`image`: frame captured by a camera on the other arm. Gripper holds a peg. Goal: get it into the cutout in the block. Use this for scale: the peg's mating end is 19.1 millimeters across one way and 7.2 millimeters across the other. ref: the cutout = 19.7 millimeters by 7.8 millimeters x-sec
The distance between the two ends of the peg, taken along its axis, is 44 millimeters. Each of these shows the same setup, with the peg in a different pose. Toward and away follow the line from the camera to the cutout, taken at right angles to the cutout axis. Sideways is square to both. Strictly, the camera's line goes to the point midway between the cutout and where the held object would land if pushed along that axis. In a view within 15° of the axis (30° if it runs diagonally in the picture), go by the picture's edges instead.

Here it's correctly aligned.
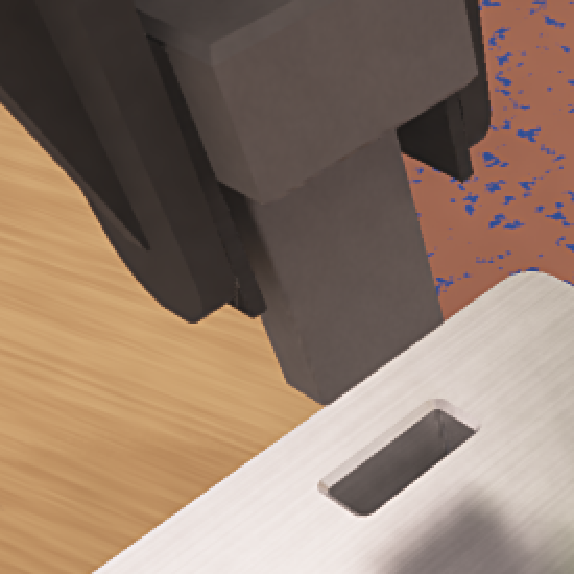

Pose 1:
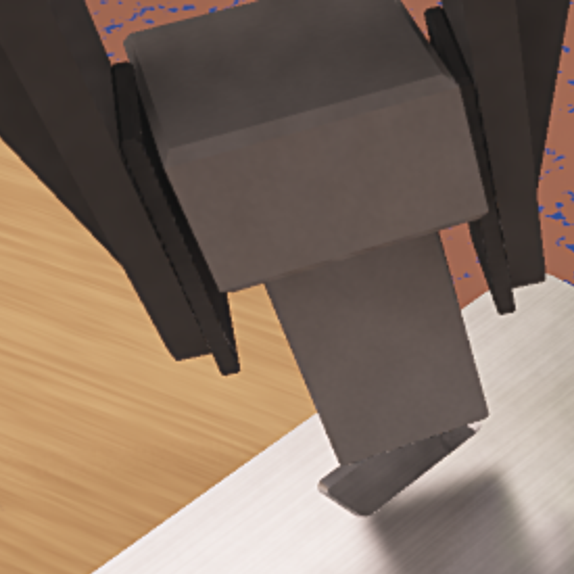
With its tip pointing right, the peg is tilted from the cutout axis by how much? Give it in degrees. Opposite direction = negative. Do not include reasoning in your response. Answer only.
2
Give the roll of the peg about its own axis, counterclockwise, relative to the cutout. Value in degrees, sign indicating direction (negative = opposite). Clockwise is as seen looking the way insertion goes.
-27
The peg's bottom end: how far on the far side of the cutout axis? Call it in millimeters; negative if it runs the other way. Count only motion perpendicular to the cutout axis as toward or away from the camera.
-3.2
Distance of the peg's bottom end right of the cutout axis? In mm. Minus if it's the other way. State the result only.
2.1
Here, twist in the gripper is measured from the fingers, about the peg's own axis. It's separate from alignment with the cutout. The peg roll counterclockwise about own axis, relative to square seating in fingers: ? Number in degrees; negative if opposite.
6

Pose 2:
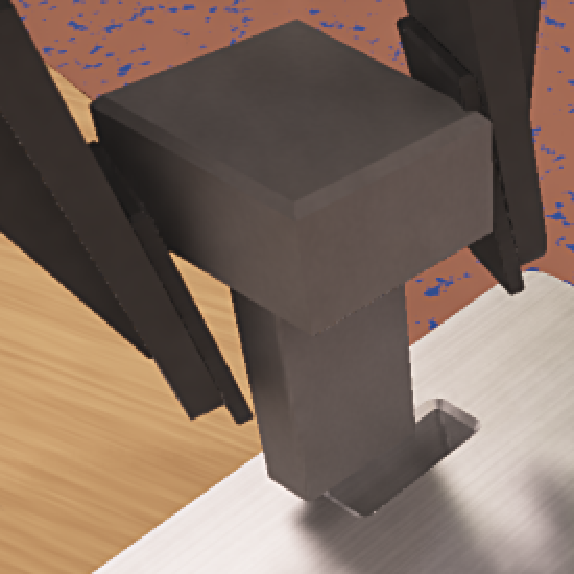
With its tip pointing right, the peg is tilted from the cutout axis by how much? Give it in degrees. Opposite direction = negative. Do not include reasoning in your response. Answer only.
-10
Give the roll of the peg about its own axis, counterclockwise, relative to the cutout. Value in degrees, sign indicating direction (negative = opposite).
4
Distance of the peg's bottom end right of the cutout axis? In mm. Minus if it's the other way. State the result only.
-6.7
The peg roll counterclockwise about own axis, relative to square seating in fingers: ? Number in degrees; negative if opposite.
22

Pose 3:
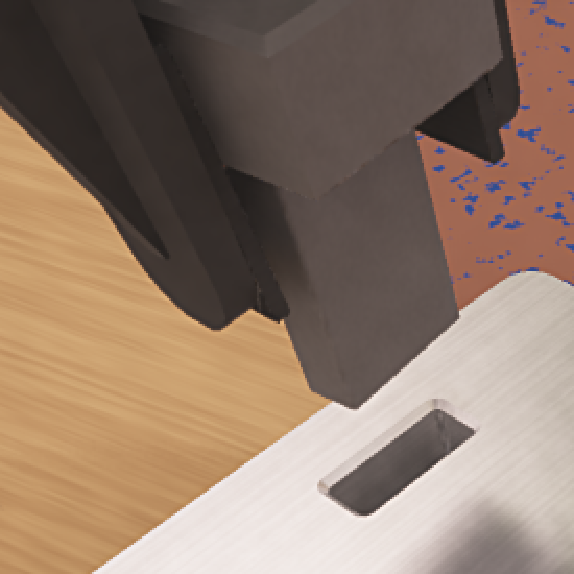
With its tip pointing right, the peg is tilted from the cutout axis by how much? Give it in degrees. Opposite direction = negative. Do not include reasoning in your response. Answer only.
0
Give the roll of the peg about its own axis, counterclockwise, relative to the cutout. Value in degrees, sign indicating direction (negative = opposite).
7
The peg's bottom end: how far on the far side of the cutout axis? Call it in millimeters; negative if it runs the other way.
-2.9
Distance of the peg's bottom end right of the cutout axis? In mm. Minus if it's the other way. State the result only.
2.1
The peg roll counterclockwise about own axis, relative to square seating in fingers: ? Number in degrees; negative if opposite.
7

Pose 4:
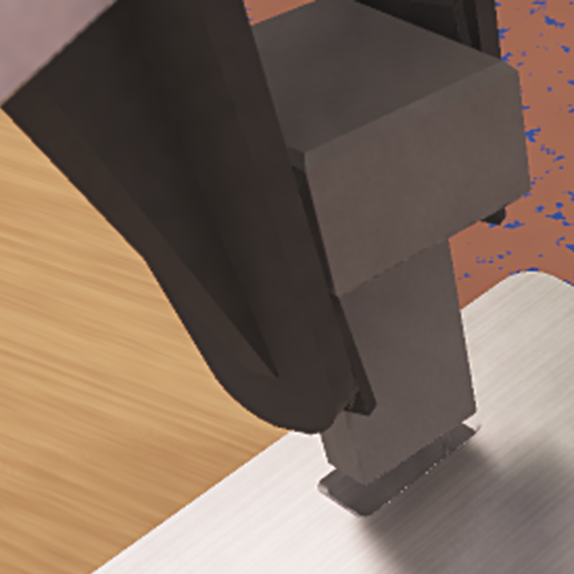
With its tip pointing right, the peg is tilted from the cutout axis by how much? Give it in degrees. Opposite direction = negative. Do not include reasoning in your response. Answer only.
-4
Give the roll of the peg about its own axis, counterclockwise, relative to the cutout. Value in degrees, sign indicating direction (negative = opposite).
1
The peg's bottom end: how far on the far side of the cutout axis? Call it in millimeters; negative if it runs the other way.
-2.0
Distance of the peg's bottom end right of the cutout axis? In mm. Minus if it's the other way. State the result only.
1.1
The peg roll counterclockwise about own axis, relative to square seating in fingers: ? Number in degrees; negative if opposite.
-19

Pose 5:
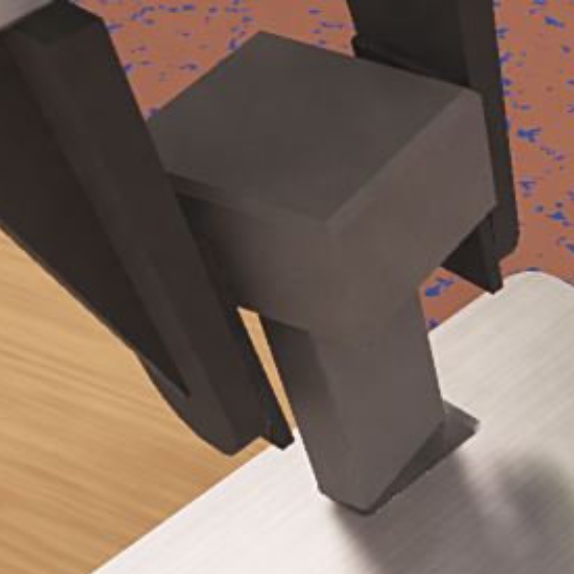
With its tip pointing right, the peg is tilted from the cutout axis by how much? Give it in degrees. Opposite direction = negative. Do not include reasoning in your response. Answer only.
-2
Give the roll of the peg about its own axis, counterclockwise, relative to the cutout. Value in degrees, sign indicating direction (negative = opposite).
15
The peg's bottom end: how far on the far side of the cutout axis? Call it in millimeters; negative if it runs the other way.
0.0
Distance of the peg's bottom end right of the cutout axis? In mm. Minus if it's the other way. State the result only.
-1.9
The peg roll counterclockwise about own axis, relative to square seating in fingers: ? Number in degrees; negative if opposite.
15
